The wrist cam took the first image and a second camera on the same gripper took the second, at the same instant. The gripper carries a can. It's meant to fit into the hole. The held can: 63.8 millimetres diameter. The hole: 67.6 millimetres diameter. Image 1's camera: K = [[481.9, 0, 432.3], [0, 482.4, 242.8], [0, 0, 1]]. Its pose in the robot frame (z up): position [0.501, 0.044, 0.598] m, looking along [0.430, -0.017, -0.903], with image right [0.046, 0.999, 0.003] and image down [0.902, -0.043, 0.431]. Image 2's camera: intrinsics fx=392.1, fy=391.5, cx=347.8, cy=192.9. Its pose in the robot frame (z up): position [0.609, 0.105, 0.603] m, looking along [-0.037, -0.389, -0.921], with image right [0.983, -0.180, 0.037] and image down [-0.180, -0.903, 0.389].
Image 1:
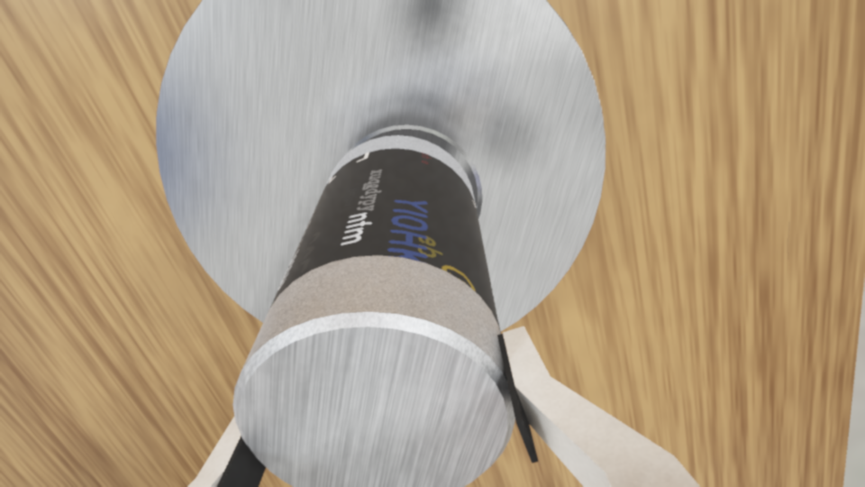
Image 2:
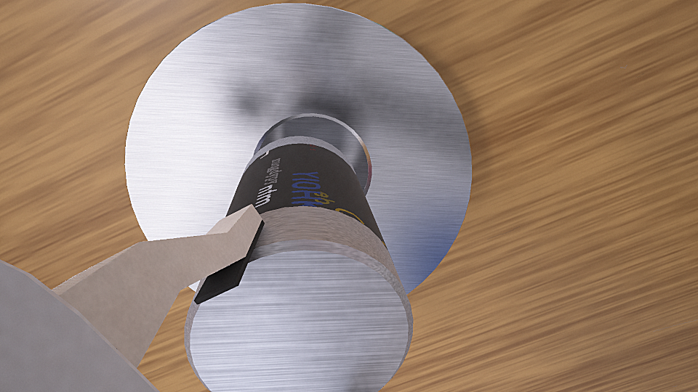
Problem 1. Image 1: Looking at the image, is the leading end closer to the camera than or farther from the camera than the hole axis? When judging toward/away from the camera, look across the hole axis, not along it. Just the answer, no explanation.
Closer
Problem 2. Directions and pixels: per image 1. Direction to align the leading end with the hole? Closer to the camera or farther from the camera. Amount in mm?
5.4 mm farther
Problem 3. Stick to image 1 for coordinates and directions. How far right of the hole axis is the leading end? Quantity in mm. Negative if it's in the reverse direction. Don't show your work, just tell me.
-3.0
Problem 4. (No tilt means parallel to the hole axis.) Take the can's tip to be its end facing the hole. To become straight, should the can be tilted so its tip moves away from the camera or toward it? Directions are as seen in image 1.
It should be tilted so its tip moves away from the camera.
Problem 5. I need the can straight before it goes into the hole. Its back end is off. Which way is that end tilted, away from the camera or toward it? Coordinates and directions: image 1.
Away from the camera.
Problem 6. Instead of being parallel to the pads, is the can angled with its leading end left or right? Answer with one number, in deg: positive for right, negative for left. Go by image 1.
2
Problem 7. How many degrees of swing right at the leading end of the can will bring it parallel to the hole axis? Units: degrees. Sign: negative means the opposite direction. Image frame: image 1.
1
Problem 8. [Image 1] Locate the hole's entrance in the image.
(407, 200)
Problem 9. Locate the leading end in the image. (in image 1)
(400, 206)
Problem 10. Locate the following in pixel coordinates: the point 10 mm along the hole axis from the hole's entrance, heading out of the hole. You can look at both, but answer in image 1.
(406, 208)
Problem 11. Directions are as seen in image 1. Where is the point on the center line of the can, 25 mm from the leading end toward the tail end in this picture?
(396, 234)
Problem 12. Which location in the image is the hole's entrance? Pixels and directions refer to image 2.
(312, 173)
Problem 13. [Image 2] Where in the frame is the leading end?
(300, 192)
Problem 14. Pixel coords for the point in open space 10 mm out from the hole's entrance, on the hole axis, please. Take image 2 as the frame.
(311, 179)
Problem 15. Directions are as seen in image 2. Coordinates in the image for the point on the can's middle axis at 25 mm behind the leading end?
(300, 211)
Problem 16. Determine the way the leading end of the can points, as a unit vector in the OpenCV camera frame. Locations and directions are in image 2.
[-0.12, -0.37, 0.92]
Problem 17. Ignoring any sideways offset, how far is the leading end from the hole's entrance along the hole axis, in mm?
22.6 mm
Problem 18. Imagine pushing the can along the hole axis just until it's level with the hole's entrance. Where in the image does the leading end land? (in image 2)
(303, 177)
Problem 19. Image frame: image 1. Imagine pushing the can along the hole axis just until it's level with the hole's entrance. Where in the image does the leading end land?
(402, 189)
